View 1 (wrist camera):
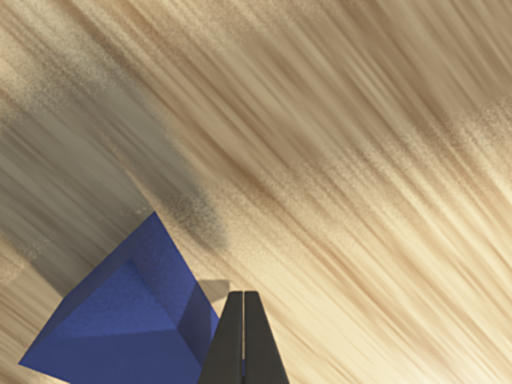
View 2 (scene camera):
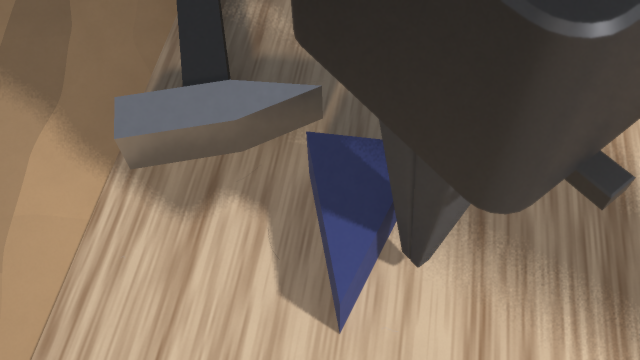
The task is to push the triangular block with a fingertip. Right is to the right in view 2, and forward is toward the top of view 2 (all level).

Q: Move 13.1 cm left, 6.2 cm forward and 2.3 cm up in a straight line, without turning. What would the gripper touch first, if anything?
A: The triangular block
